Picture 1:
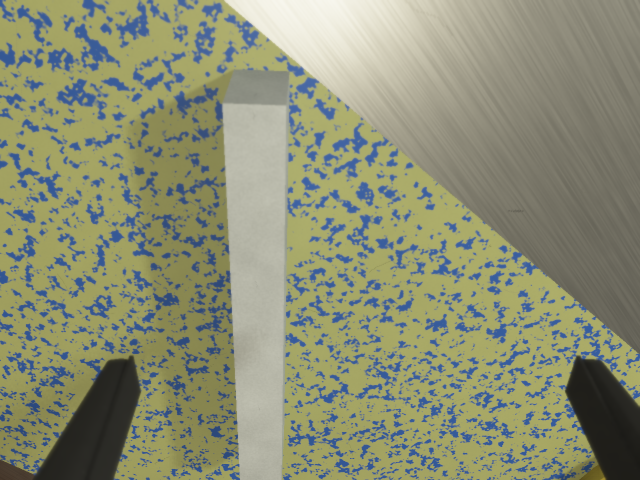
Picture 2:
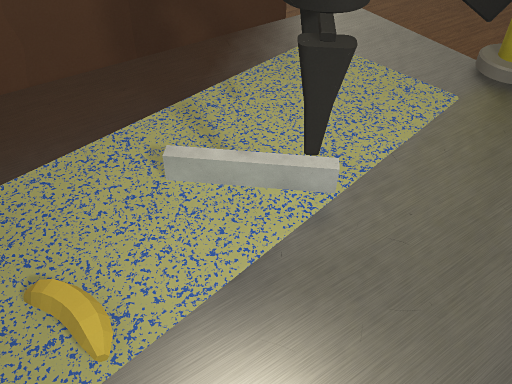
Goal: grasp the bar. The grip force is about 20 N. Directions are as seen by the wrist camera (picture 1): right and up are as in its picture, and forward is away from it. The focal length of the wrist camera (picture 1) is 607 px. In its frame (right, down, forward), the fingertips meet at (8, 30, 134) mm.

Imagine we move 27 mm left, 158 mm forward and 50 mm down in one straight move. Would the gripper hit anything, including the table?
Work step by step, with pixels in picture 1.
Path of the gripper's tip: (355, 373) to (279, 405)
Height above the table: 100 mm to -6 mm
After 160 mm, a finger hits the table at (385, 396).
Answer: Yes.
